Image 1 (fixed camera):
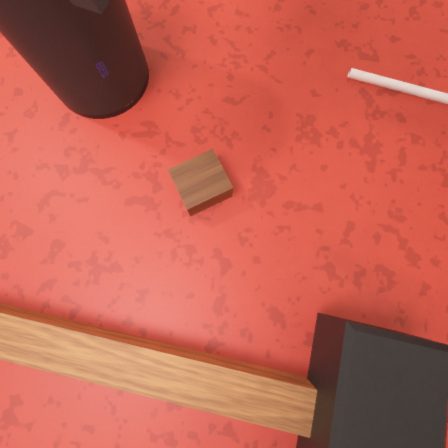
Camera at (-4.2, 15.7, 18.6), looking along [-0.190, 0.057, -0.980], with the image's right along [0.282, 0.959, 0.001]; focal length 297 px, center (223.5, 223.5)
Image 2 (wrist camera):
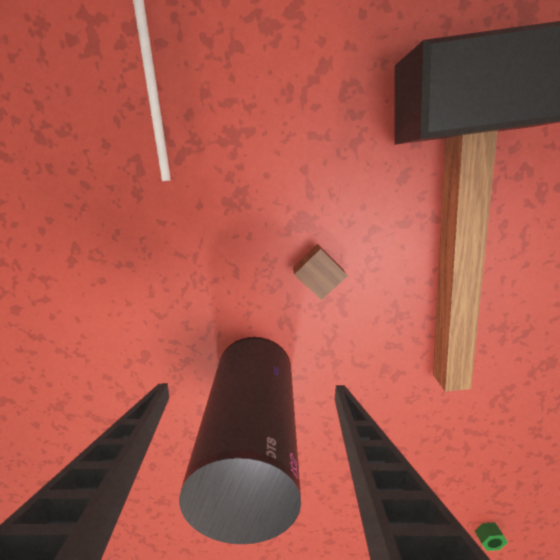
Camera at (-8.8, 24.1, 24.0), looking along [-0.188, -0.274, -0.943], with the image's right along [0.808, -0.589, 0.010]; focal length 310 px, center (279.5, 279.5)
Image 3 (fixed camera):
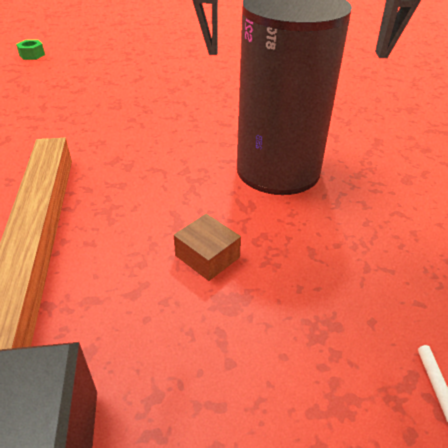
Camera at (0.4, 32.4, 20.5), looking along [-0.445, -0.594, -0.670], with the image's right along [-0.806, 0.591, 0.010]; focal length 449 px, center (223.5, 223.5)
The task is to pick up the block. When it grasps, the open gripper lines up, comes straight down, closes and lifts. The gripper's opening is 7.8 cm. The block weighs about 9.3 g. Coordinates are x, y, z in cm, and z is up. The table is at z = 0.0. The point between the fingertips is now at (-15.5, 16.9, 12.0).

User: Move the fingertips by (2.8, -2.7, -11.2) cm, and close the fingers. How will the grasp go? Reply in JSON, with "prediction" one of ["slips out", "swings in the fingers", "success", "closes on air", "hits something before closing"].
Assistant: {"prediction": "closes on air"}

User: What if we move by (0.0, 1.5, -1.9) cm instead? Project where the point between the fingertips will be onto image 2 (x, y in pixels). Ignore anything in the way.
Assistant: (237, 347)

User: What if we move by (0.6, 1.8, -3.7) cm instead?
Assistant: (246, 320)

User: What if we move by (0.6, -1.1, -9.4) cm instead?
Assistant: (276, 314)

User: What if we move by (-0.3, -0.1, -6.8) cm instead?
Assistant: (257, 326)

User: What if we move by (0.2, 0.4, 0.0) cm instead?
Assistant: (249, 383)

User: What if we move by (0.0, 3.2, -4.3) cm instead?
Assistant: (223, 304)

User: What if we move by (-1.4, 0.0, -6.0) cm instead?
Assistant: (242, 340)

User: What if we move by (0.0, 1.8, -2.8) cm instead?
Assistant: (235, 334)
